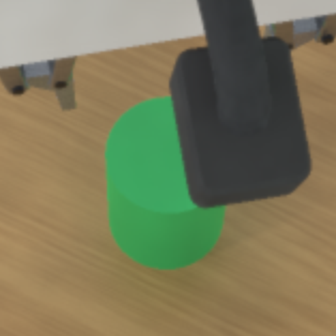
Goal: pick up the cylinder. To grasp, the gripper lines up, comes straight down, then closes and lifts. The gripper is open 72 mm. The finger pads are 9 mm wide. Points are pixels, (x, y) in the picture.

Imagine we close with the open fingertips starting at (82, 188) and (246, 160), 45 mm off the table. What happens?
It's held firmly, and lifts cleanly.
